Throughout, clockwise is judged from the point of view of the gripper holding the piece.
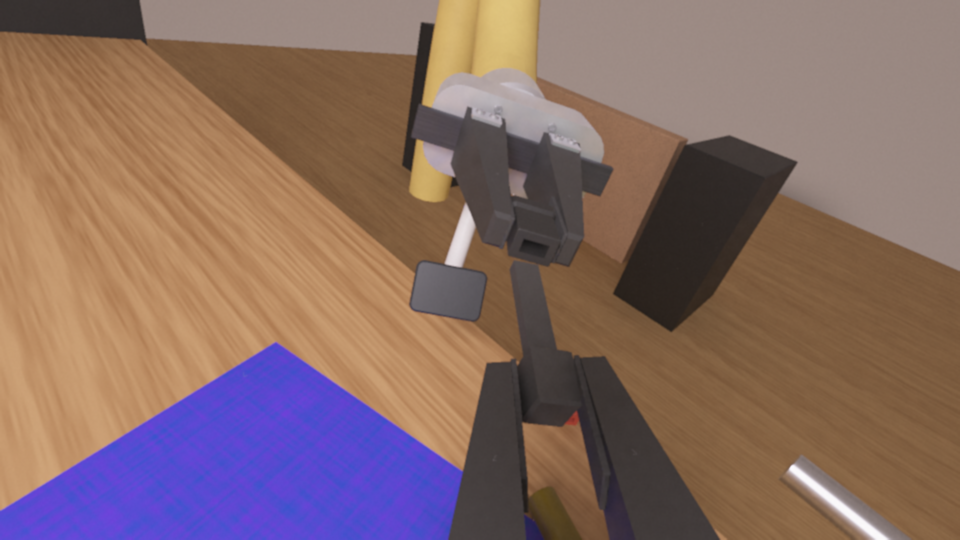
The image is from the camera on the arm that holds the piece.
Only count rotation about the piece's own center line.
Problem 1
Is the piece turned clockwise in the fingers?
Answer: yes
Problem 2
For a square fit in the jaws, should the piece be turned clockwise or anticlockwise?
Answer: anticlockwise
